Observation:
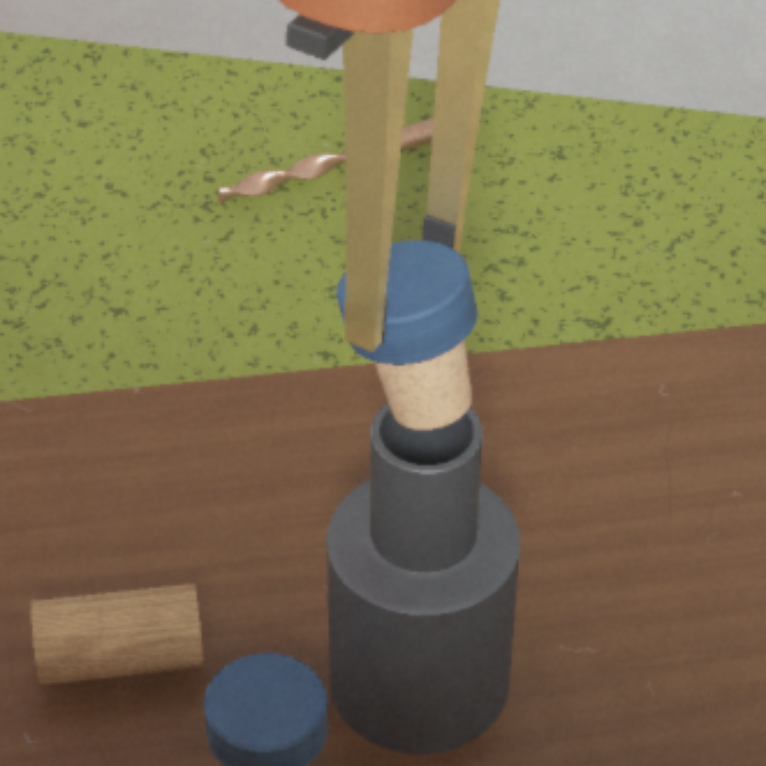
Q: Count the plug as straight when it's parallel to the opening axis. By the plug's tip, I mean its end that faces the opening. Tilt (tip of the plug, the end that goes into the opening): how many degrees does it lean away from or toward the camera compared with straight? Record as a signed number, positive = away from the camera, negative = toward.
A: -6.5°
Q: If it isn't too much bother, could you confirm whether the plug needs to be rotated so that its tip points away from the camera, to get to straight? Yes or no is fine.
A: Yes
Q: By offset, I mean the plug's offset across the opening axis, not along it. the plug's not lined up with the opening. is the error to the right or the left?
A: to the right
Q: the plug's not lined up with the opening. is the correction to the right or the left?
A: to the left
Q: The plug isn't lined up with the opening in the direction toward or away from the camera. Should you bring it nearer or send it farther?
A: Nearer
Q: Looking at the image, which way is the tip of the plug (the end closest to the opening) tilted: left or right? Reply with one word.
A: right
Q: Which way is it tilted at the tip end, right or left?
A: right
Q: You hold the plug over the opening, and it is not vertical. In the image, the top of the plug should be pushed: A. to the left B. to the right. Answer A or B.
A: B
